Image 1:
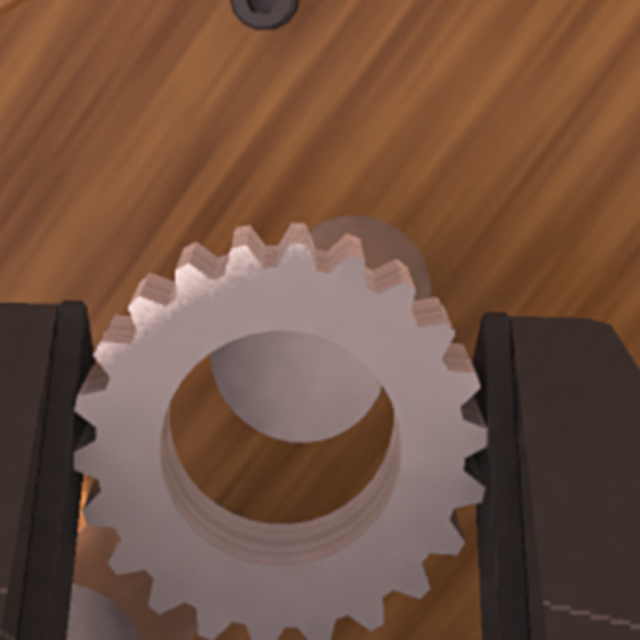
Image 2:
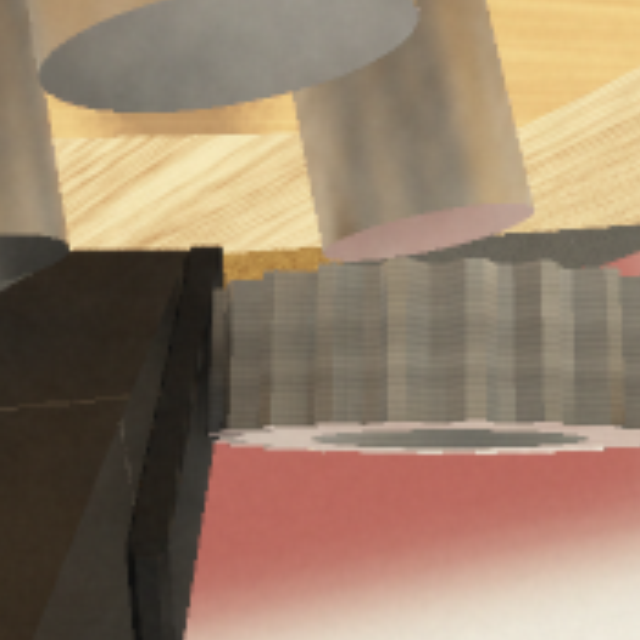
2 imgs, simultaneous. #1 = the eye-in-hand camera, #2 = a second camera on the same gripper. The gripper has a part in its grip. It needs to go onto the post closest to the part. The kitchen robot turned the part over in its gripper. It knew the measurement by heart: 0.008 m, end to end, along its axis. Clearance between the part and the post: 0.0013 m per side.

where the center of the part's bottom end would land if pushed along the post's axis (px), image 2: (431, 222)
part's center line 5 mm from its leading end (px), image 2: (448, 386)
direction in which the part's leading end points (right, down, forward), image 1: [-0.02, -0.09, 1.00]
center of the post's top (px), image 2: (429, 233)
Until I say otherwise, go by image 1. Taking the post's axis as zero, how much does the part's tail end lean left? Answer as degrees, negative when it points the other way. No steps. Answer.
-12
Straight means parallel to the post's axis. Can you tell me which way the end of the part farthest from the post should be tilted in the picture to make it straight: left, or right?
Left
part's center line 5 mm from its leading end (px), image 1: (281, 435)
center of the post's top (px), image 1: (297, 353)
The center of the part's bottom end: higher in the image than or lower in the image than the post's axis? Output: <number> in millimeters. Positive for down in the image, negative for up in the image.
+3.4
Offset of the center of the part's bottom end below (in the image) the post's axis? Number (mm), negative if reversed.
+3.4
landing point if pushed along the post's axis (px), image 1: (295, 398)
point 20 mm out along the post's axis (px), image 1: (230, 425)
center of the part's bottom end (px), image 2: (448, 299)
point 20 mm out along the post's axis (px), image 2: (500, 566)
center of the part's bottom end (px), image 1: (281, 415)
